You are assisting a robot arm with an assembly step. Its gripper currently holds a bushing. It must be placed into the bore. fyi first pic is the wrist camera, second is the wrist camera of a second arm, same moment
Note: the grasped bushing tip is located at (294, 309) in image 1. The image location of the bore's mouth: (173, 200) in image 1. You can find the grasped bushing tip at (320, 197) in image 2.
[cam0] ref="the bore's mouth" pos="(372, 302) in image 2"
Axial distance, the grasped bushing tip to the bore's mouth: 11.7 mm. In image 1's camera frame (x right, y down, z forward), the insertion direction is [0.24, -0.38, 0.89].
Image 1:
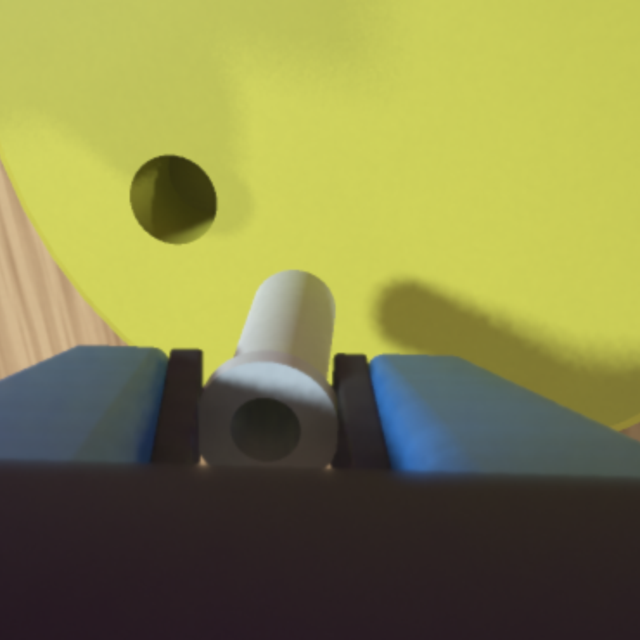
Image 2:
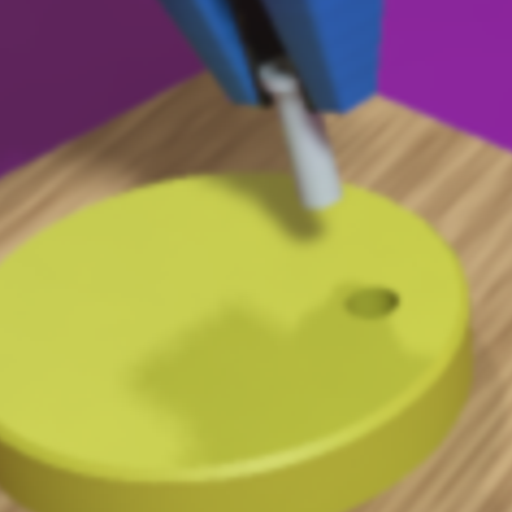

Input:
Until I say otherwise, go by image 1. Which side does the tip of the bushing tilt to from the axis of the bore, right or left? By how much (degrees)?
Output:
left, 7.7°
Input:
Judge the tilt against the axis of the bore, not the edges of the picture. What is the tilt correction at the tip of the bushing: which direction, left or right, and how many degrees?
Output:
Right, 7.7°
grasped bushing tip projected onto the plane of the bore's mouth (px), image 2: (327, 258)
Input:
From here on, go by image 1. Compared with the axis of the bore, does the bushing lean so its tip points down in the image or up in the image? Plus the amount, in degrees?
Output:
down, 1.3°
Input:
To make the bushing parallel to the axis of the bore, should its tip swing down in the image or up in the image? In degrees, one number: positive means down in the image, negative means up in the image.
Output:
-1.3
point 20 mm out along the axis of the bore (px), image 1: (93, 265)
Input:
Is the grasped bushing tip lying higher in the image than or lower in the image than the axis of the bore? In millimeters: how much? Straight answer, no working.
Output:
lower, 5.4 mm
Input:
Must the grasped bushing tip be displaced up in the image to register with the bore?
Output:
yes
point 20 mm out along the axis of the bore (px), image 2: (361, 195)
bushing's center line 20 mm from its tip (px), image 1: (270, 408)
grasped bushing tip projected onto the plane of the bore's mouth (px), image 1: (320, 266)
